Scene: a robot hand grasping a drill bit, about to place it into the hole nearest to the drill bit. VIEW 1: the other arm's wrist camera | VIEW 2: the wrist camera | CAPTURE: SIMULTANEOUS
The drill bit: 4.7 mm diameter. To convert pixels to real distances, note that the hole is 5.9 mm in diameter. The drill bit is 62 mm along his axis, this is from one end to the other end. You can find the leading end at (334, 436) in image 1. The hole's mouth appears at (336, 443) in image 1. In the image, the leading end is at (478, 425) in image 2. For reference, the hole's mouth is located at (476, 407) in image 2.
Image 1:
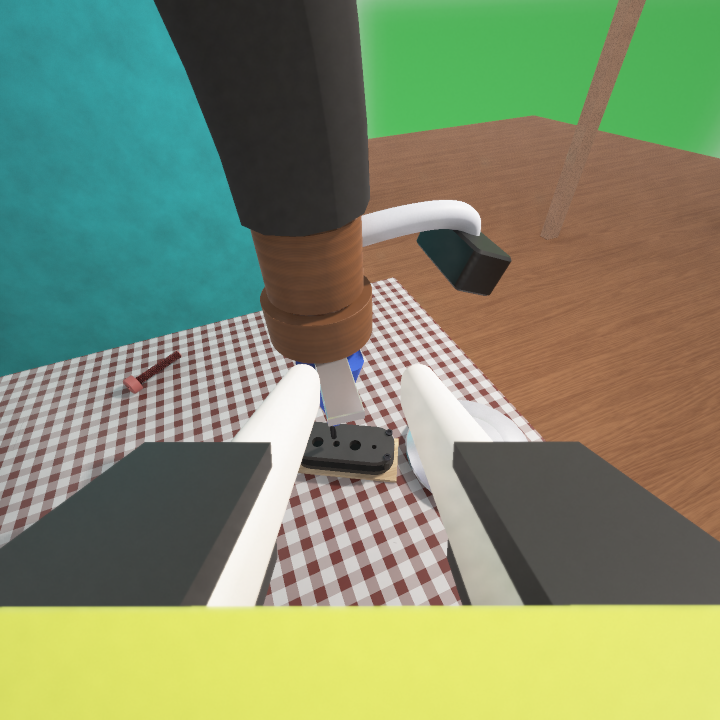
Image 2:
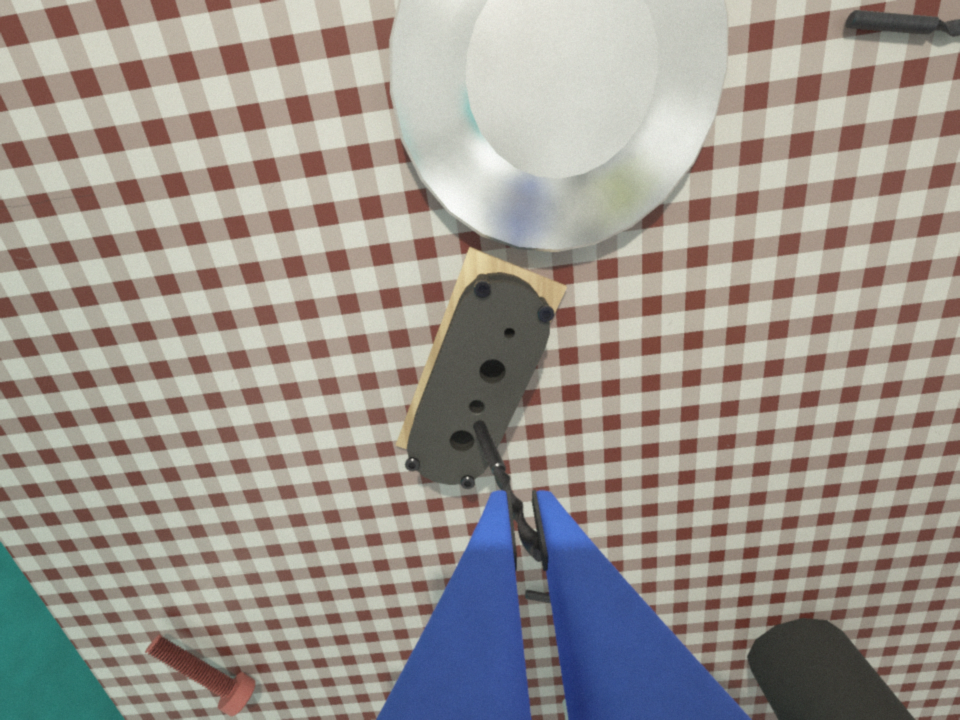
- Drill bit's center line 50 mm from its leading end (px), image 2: (521, 520)
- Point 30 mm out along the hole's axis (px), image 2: (476, 450)
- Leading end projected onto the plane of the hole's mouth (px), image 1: (335, 444)
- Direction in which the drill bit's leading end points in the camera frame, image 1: [-0.01, 0.54, 0.84]
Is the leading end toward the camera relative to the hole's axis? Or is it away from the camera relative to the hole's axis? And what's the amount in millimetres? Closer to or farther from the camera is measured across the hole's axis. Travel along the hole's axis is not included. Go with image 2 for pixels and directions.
Away, 1.0 mm
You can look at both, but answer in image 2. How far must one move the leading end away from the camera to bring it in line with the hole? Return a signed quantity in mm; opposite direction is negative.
-1.0
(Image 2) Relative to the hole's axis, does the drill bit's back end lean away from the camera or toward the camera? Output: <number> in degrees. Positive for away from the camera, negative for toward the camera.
1
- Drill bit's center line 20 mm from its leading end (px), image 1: (332, 427)
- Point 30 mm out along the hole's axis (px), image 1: (333, 422)
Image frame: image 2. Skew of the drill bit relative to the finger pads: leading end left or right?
Left
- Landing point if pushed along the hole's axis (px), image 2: (478, 409)
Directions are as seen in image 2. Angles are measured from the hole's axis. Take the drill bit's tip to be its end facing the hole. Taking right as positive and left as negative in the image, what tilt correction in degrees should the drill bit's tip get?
13°
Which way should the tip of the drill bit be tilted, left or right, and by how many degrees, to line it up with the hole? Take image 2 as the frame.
Right, 13 degrees
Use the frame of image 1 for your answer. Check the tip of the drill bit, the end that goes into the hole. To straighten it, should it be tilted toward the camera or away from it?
Toward the camera
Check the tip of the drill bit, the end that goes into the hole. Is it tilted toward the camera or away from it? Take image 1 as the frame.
Away from it
